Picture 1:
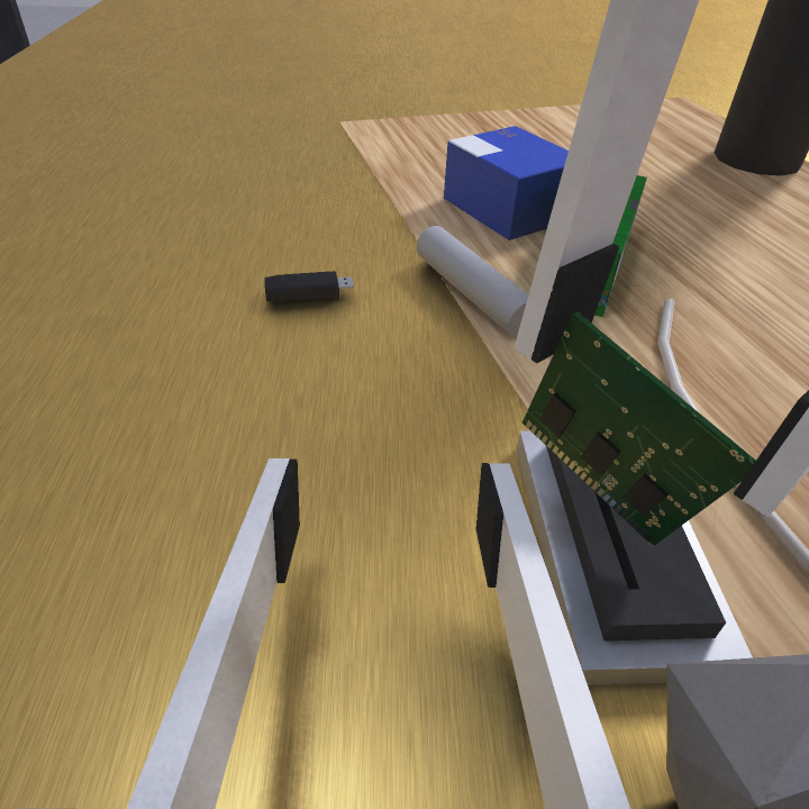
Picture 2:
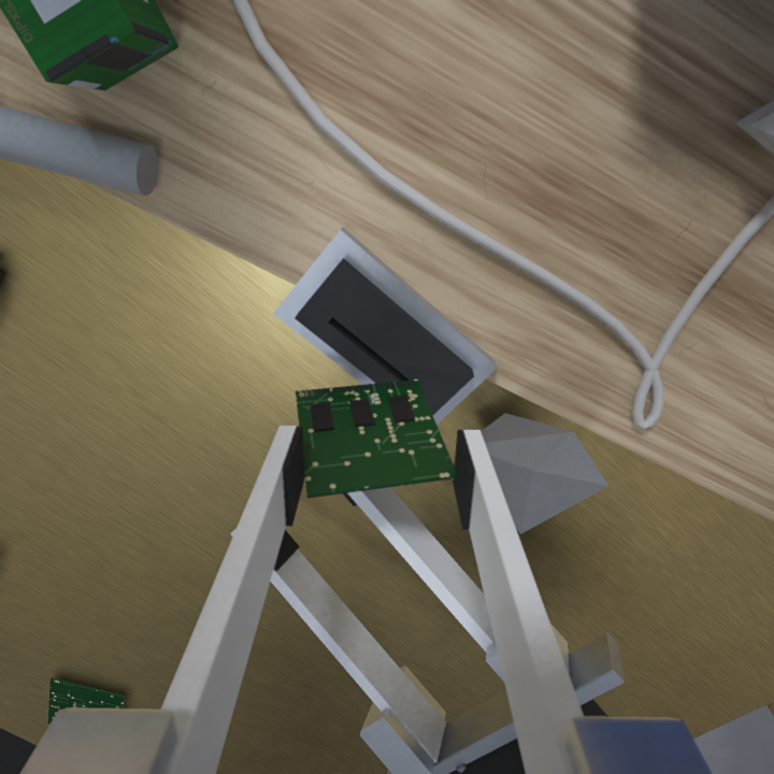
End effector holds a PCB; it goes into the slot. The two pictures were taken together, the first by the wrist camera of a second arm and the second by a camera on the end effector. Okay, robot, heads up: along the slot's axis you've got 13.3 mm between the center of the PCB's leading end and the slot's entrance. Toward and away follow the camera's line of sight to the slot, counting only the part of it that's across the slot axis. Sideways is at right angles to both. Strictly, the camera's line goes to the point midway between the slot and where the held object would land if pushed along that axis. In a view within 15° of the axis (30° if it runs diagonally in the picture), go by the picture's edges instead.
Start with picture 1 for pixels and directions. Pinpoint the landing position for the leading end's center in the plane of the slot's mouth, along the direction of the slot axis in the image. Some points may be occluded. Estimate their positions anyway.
(575, 511)
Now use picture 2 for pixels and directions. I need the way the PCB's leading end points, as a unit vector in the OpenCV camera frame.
[-0.21, -0.61, 0.77]
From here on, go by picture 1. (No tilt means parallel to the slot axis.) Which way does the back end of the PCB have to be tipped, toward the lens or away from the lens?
Away from the lens
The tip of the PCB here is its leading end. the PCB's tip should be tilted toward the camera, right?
yes
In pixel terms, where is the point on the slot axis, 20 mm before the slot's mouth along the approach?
(626, 466)
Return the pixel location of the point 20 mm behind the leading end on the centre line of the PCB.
(611, 448)
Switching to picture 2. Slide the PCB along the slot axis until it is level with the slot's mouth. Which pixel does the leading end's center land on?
(360, 371)
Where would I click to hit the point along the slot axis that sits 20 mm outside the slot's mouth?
(374, 379)
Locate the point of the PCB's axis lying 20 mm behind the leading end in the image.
(367, 421)
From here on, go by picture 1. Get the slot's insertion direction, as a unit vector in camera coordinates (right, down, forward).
[-0.03, 0.74, 0.67]
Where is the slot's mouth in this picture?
(607, 514)
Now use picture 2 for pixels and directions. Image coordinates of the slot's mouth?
(377, 358)
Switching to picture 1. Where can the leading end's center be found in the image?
(586, 480)
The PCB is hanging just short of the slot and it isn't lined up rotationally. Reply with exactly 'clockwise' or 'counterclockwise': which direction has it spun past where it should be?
counterclockwise
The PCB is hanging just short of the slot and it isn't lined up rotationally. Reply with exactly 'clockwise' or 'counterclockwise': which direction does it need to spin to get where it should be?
clockwise
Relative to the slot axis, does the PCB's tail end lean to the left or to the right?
right
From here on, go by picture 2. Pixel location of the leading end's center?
(357, 386)
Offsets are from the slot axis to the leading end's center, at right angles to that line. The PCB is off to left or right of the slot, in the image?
Left
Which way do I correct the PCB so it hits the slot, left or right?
right
